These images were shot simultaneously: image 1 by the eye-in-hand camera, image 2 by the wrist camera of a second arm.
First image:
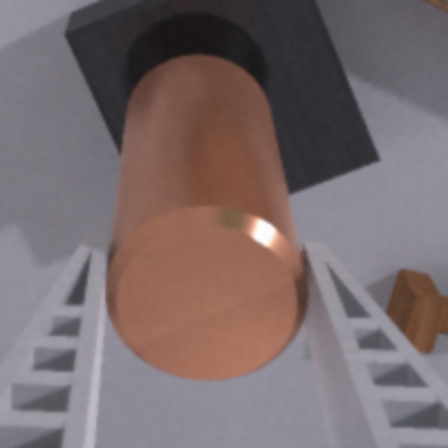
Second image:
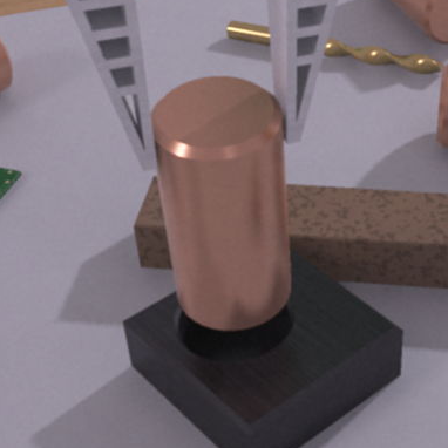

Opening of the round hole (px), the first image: (194, 83)
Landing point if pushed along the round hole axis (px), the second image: (237, 325)
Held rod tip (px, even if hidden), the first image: (197, 118)

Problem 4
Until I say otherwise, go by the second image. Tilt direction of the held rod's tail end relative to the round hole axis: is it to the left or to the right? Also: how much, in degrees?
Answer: 0°

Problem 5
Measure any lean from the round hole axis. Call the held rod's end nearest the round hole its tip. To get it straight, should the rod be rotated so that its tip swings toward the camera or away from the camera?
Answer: Toward the camera
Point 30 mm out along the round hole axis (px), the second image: (226, 239)

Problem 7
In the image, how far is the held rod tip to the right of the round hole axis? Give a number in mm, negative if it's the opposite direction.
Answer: 1

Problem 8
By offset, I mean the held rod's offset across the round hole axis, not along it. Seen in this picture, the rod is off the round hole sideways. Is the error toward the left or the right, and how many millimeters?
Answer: Toward the right, 1 mm
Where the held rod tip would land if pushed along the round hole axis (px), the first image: (195, 96)

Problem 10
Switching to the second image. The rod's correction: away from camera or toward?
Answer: Away from the camera.
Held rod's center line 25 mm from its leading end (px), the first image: (200, 176)
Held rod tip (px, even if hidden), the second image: (234, 291)
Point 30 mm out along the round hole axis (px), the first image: (200, 135)
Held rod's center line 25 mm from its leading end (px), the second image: (227, 227)
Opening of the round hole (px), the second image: (234, 318)

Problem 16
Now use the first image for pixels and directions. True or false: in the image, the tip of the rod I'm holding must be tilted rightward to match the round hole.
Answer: False

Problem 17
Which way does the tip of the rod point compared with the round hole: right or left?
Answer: Right
